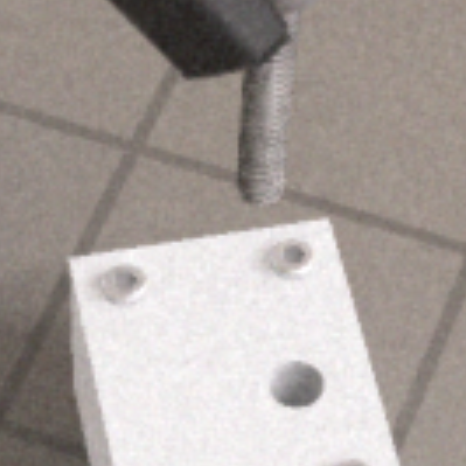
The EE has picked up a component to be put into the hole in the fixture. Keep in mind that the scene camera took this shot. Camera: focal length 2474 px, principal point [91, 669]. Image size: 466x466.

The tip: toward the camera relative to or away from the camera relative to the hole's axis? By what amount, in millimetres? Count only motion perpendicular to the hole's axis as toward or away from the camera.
Away, 3.9 mm
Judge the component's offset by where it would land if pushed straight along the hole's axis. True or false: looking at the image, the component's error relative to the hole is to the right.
False
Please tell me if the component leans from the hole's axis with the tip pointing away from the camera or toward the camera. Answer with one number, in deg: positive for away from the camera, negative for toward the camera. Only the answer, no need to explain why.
3
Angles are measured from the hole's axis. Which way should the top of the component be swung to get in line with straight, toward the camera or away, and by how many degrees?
Away from the camera, 3°
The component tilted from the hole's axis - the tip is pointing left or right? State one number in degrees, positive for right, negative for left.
-1
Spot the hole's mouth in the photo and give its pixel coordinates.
[295, 384]
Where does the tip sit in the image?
[259, 188]
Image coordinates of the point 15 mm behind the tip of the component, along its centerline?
[267, 94]
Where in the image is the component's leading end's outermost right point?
[283, 189]
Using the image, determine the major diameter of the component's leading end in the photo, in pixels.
47 px
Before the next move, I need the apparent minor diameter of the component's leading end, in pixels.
39 px
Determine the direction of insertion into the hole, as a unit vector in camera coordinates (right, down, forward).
[0.02, 0.48, 0.88]
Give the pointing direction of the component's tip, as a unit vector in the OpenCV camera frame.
[0.01, 0.43, 0.90]
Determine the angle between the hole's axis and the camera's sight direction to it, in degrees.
35°
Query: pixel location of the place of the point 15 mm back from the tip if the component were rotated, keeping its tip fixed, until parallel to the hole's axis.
[266, 87]
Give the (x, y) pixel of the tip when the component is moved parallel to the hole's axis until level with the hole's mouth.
[249, 352]
